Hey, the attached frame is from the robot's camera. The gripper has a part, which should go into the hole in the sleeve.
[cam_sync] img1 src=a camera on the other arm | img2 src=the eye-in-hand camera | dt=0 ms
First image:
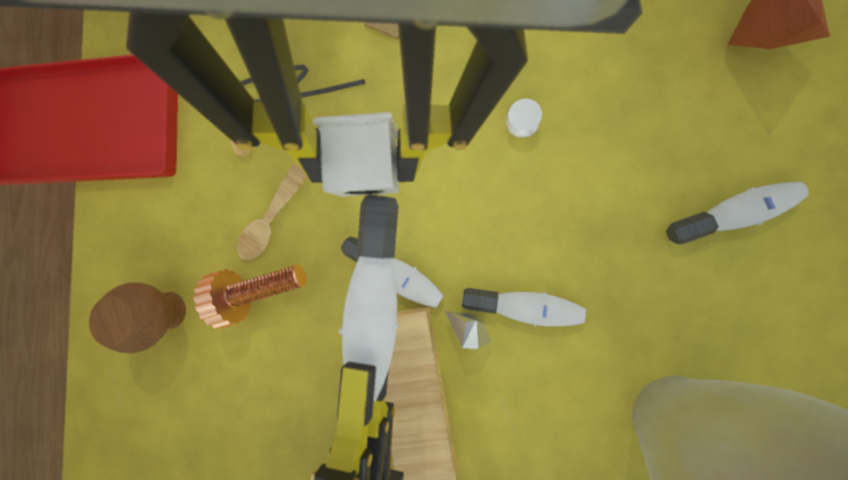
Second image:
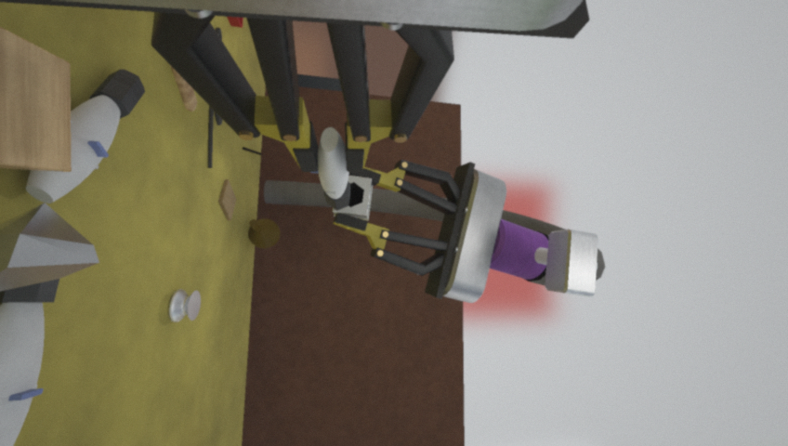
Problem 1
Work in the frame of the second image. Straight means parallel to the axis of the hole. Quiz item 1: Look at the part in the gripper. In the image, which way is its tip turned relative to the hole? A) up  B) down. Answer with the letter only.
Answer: B

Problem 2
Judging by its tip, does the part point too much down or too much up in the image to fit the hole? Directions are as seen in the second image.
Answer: down

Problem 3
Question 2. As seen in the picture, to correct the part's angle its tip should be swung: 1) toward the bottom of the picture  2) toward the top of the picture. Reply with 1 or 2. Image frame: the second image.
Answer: 2

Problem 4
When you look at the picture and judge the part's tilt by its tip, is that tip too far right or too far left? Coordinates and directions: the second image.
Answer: The tip is too far left.

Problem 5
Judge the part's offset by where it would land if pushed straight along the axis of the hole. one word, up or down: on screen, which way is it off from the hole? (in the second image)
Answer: down

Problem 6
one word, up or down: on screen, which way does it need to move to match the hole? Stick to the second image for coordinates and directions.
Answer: up

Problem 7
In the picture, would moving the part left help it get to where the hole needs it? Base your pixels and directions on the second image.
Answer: No
